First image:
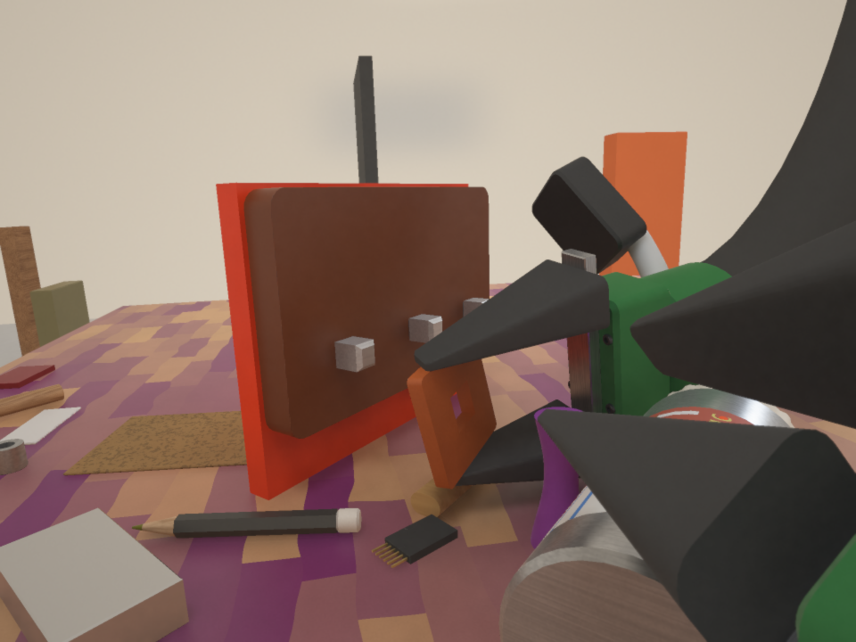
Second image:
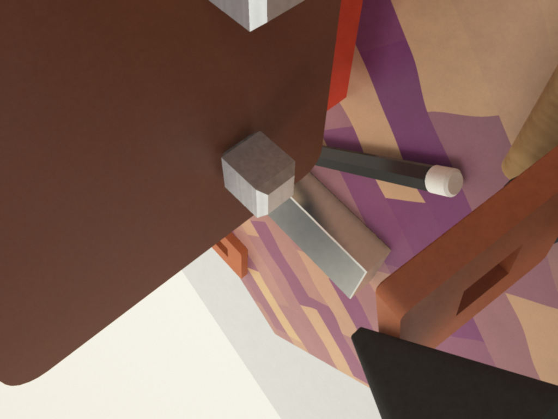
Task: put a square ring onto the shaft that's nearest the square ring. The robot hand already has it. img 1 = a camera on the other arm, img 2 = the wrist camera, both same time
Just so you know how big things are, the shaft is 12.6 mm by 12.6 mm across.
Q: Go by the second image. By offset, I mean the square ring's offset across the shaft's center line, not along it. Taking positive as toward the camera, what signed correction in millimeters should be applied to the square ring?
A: +5 mm

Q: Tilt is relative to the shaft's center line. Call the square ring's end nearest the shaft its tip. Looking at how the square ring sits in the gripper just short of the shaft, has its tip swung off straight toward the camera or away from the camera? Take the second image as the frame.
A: Its tip has swung 7° away from the camera.

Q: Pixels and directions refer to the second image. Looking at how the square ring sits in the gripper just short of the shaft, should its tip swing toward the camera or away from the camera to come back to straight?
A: Its tip should swing 7° toward the camera.

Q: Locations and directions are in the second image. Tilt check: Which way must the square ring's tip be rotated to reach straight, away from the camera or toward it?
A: The tip must be rotated 7° toward the camera.

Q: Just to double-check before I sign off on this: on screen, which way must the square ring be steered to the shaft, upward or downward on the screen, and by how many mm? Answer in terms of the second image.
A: Downward, 17 mm

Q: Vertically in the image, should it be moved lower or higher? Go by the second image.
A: Lower

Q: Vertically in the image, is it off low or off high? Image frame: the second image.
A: High

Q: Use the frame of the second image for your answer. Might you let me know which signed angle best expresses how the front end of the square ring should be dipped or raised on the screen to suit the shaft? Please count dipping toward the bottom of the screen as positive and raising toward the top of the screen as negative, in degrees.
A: +5°
